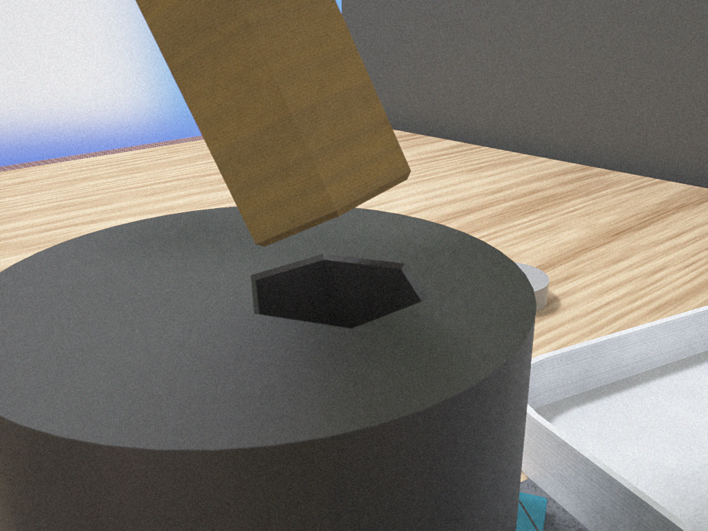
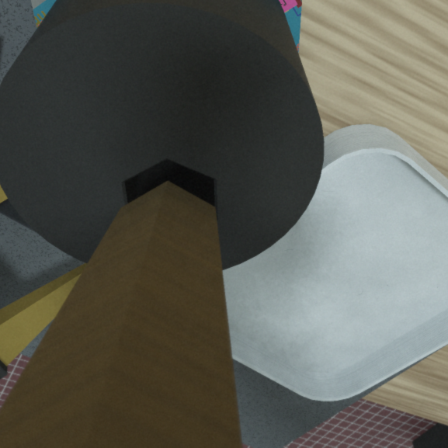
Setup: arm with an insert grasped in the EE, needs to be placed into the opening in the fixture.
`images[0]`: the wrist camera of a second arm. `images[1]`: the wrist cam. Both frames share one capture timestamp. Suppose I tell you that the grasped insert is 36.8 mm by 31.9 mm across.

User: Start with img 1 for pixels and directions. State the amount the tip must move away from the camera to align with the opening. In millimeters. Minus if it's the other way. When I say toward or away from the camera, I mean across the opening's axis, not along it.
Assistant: 0
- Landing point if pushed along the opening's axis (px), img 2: [171, 202]
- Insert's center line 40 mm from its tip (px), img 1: [243, 18]
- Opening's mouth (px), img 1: [335, 286]
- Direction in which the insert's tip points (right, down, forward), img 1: [0.42, 0.89, 0.16]
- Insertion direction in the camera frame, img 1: [0.01, 0.93, 0.37]

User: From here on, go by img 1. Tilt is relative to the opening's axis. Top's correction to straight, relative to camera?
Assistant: 12° toward the camera.

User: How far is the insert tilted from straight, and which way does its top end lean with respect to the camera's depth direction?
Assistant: 12 degrees, top end away from the camera
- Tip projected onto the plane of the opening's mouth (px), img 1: [335, 286]
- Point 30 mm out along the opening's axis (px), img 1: [331, 142]

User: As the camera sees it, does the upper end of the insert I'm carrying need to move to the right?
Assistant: Yes
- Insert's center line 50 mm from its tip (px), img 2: [157, 290]
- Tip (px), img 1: [333, 210]
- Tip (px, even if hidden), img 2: [168, 232]
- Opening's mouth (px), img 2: [170, 202]

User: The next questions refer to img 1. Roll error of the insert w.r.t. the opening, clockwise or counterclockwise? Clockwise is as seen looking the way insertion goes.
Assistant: Clockwise

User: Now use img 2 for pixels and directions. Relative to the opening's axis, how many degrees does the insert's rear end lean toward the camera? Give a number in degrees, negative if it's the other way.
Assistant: 26
